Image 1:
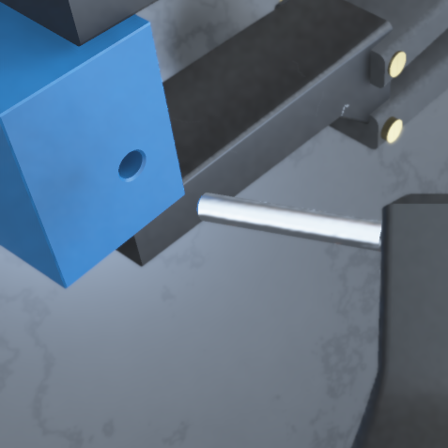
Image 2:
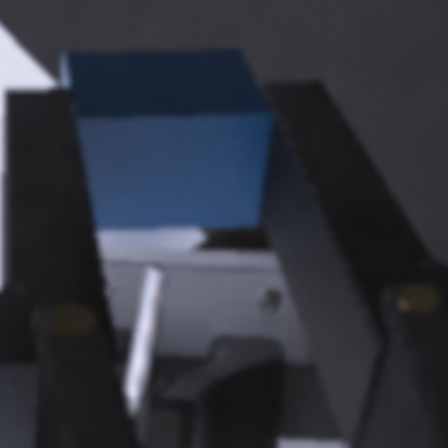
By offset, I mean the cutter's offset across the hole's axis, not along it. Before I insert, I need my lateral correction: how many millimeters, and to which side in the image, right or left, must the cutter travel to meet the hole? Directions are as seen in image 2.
1.7 mm, right
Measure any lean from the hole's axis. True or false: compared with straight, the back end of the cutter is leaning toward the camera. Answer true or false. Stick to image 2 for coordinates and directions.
true
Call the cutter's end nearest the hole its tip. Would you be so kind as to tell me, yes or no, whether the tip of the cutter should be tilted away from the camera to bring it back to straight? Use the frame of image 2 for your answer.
No
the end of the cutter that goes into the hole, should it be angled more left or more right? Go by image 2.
left
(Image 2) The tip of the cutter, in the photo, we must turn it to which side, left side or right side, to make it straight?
left
